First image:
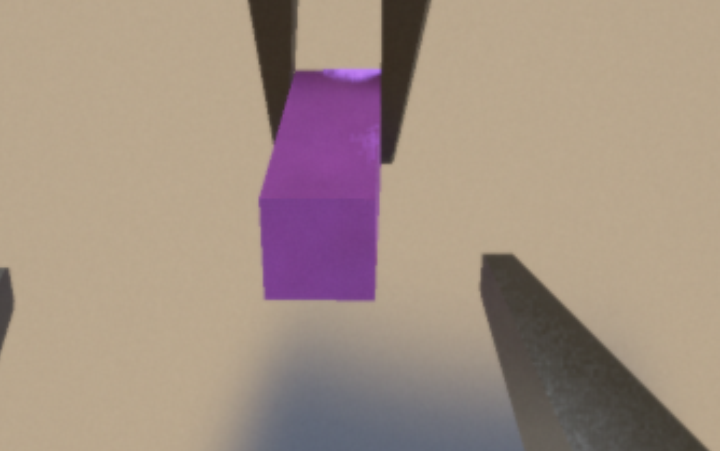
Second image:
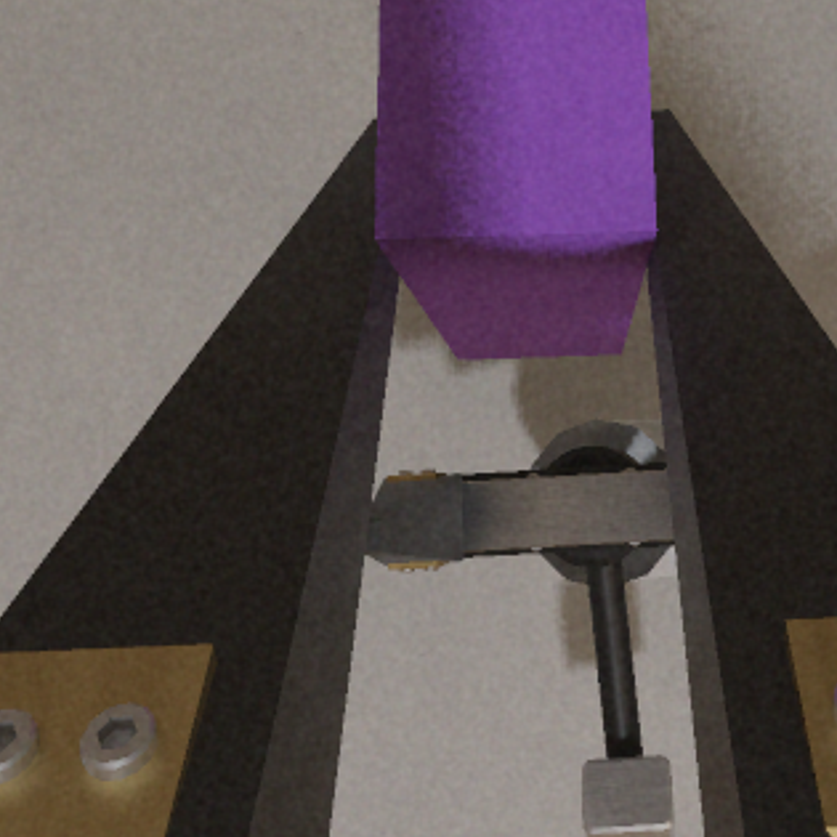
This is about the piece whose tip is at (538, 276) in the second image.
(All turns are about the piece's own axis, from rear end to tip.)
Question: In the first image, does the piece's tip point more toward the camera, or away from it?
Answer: Toward
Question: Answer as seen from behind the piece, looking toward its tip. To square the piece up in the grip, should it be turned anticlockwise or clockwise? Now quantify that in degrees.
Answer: 0.0 degrees
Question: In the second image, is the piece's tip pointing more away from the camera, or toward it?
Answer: Away
